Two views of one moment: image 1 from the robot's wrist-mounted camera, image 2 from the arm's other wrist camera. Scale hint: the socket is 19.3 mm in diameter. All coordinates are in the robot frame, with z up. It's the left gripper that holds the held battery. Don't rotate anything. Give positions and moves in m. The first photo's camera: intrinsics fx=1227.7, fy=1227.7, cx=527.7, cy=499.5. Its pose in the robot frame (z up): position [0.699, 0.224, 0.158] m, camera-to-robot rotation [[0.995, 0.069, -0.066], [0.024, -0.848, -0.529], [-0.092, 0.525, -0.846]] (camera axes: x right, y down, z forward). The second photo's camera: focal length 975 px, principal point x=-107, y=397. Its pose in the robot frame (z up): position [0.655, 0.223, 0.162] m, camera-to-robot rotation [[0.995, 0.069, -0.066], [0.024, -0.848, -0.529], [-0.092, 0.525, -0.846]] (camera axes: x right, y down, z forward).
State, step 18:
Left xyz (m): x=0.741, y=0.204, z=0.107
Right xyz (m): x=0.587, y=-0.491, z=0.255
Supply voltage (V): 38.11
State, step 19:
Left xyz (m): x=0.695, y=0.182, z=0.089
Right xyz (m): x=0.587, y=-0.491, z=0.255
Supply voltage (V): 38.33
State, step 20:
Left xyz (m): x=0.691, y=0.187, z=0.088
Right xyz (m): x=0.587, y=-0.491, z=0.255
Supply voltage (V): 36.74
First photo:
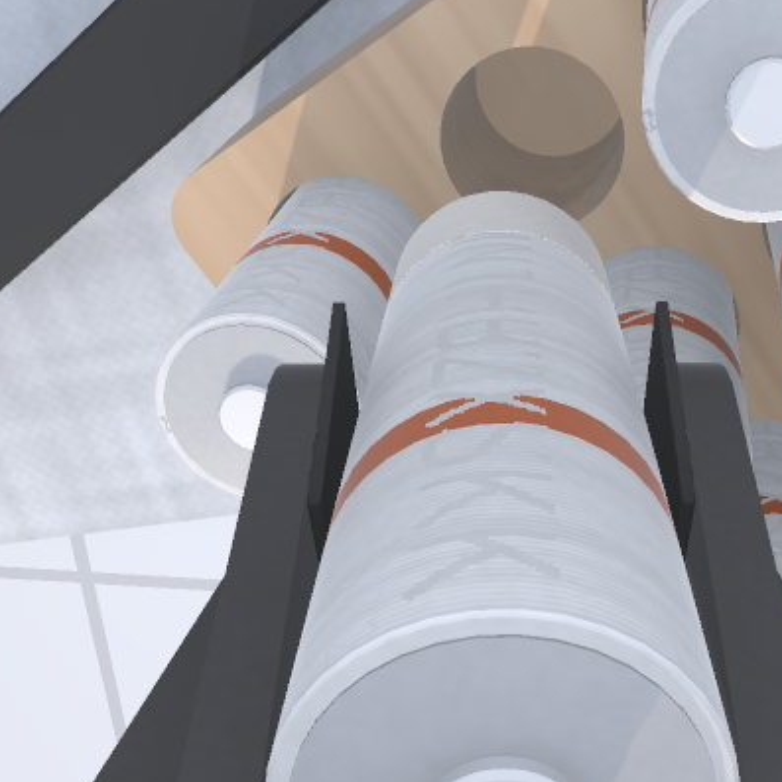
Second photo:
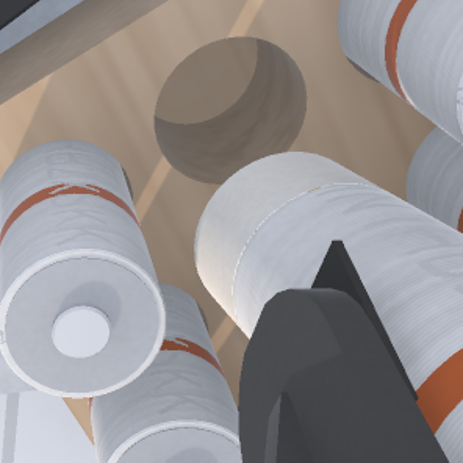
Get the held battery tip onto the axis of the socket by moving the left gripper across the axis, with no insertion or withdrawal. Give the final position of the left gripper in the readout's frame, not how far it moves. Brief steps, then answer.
Now at x=0.691, y=0.187, z=0.088
Move by x=0.000, y=0.005, z=0.000
x: 0.691 + 0.000 = 0.691
y: 0.187 + 0.005 = 0.192
z: 0.088 + 0.000 = 0.088
Final answer: x=0.691, y=0.192, z=0.088
